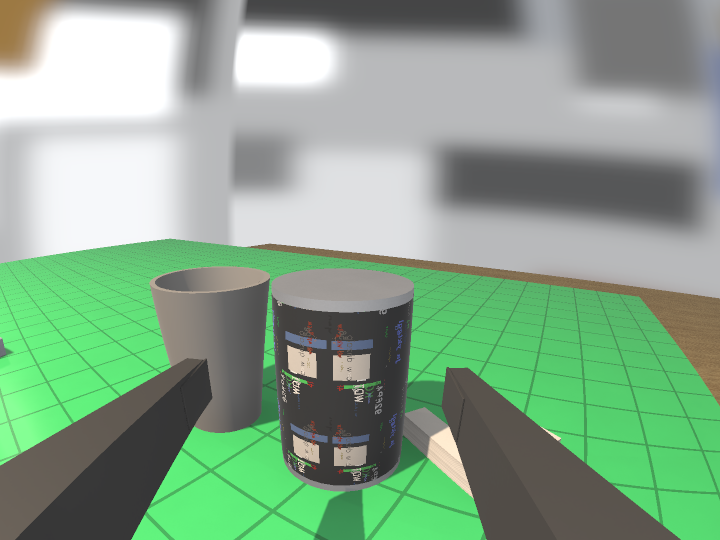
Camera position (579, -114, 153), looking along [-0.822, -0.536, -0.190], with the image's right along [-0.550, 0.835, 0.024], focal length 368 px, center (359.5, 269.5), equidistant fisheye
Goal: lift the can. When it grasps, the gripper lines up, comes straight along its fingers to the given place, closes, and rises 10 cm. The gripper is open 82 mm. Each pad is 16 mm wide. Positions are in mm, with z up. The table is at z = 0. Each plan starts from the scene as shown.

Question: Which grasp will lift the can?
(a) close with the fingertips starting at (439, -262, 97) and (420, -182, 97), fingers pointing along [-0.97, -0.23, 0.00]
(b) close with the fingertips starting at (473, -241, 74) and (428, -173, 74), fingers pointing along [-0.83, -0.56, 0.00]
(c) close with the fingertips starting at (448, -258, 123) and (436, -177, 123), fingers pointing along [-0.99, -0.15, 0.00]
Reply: (a)
